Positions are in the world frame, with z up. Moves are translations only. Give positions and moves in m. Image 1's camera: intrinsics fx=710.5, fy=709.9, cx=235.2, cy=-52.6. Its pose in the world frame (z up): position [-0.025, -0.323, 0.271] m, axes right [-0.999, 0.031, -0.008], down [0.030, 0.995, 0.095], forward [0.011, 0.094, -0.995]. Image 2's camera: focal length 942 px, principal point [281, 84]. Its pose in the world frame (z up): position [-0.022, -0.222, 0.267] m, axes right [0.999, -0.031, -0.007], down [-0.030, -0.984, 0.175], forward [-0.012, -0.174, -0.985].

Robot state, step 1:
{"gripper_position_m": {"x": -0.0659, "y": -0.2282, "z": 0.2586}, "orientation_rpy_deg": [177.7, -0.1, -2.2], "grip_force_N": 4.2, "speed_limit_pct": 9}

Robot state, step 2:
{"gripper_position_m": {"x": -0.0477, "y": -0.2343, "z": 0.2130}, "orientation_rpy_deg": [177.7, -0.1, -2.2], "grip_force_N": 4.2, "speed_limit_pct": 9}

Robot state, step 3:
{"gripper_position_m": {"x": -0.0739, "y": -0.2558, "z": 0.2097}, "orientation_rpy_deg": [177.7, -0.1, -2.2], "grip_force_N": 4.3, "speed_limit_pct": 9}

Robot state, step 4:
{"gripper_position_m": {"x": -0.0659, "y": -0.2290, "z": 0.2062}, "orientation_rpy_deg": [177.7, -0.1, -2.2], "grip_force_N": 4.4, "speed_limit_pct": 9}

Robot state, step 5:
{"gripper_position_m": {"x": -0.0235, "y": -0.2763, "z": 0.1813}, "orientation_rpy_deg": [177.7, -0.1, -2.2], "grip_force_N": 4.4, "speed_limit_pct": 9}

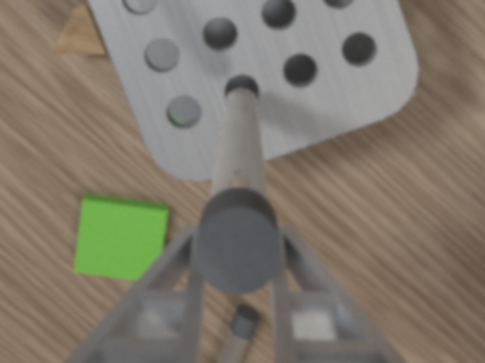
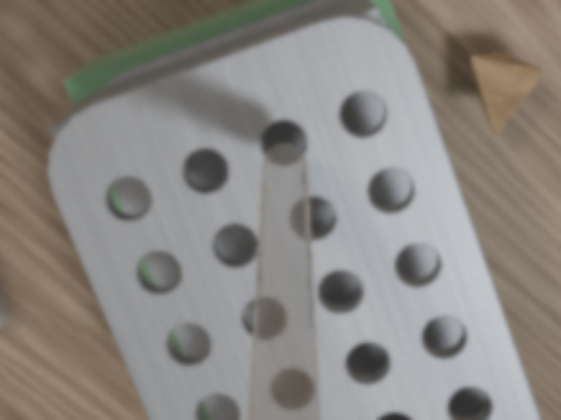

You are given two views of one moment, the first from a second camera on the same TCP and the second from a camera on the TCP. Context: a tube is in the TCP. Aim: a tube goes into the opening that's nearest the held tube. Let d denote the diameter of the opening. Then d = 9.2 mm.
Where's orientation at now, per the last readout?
[177.7, -0.1, -2.2]
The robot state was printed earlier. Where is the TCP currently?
{"x": -0.0235, "y": -0.2763, "z": 0.1813}
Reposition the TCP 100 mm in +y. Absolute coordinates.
{"x": -0.0235, "y": -0.1763, "z": 0.1813}
